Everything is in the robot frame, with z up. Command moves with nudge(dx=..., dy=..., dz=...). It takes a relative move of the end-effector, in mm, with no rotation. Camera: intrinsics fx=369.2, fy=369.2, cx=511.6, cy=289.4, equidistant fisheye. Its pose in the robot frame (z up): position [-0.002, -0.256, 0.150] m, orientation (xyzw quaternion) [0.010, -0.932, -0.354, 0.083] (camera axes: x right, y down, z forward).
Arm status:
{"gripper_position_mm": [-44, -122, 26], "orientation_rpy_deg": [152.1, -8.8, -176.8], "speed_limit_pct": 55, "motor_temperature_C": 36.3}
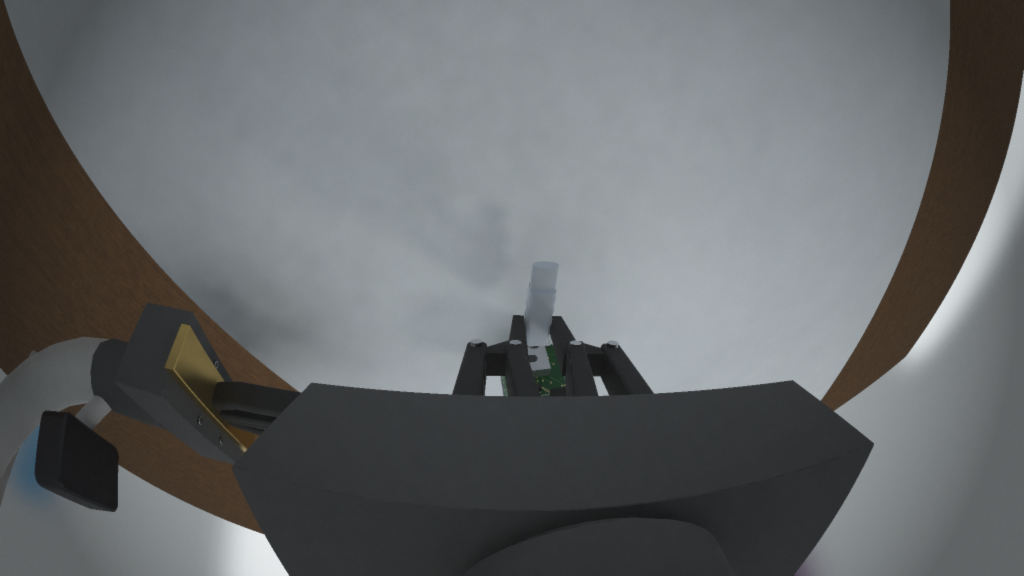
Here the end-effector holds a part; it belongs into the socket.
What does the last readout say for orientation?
[152.1, -8.8, -176.8]

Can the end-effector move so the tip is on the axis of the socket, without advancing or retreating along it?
nudge(dx=0, dy=0, dz=-4)
